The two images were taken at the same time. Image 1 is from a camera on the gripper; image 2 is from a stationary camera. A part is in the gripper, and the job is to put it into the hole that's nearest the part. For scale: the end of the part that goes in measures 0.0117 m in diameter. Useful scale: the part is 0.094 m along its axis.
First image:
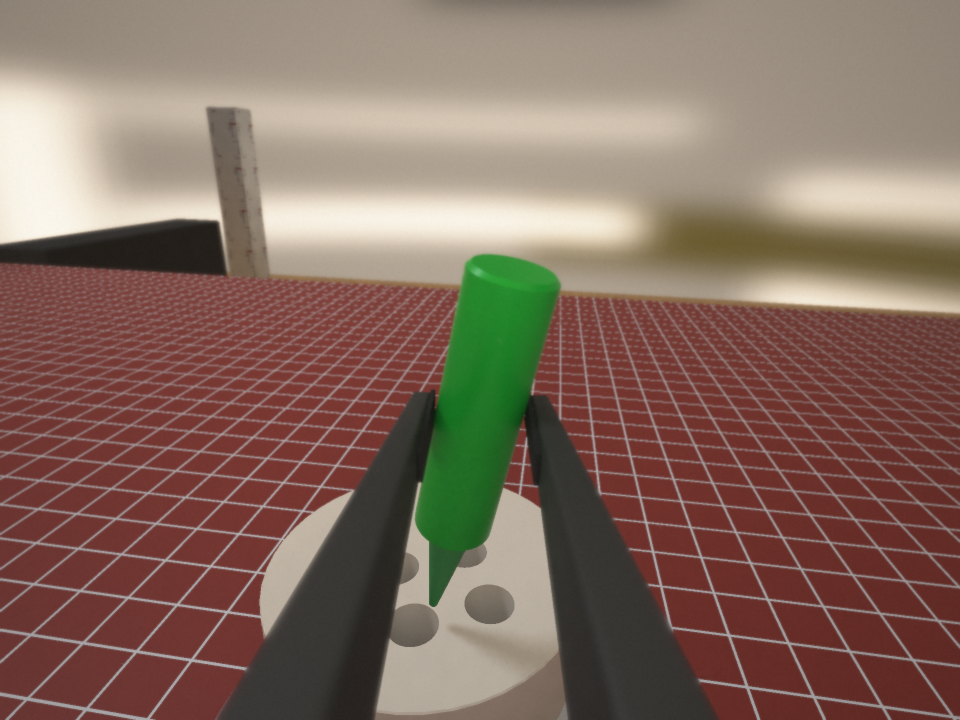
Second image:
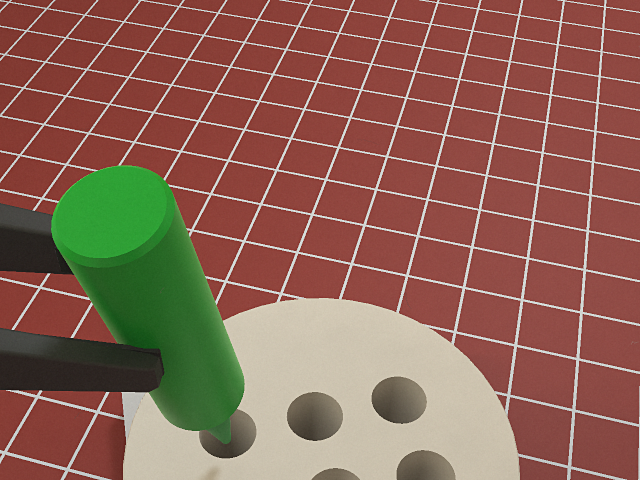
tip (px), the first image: (433, 603)
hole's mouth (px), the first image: (412, 624)
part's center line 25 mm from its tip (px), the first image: (450, 534)
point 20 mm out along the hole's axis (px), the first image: (410, 565)
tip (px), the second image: (226, 439)
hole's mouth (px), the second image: (227, 432)
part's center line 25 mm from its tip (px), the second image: (204, 396)
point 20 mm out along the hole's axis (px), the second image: (222, 387)
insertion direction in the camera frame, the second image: [-0.02, 0.69, 0.72]
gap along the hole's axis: 6.5 mm
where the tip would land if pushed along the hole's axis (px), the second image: (227, 453)
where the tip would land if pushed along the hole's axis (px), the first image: (433, 621)
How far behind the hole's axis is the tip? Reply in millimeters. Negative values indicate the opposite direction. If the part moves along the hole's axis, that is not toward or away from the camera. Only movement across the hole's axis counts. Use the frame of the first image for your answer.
0.4
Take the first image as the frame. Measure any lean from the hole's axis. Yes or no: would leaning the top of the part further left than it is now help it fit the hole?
yes
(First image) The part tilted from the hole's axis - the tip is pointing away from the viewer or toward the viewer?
away
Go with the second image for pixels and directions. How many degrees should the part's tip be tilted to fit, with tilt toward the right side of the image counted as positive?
-8°
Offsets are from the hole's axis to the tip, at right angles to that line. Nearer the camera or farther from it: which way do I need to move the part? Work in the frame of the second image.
Farther from it.
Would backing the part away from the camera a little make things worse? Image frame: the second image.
No
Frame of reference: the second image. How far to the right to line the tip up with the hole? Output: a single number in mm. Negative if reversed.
0.6
